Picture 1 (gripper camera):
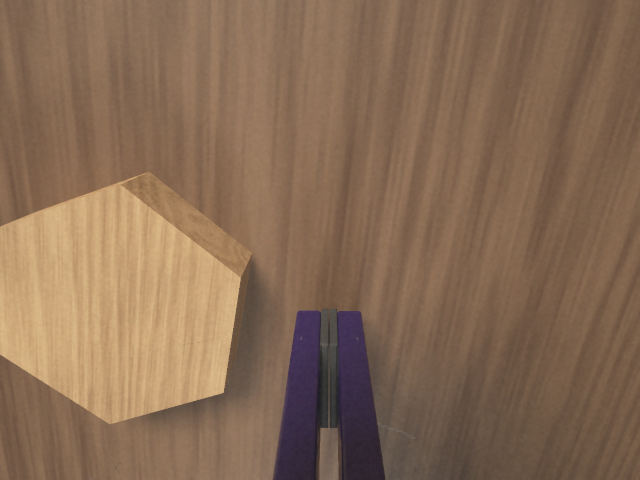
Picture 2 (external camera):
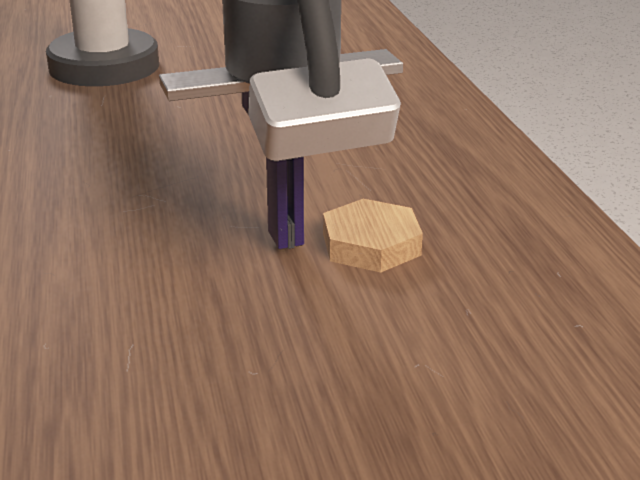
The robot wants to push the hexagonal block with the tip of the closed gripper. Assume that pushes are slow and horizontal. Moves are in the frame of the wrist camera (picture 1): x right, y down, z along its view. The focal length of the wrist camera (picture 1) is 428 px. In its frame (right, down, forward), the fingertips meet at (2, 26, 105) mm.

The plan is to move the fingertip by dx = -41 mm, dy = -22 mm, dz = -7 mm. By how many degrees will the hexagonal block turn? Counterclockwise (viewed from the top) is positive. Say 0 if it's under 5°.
17
